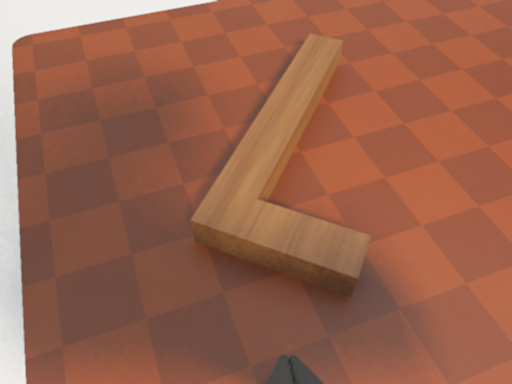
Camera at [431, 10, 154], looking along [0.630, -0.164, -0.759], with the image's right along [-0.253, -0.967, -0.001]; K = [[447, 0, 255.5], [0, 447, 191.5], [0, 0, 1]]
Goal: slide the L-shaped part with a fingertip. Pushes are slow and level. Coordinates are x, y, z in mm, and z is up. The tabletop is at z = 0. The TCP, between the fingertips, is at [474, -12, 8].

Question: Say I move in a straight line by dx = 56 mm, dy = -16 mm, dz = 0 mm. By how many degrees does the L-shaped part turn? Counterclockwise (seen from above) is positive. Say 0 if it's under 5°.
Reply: 0

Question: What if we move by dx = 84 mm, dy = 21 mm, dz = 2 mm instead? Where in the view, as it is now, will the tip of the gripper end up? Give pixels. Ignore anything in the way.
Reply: [181, 191]

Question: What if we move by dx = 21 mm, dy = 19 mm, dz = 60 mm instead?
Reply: [200, 227]
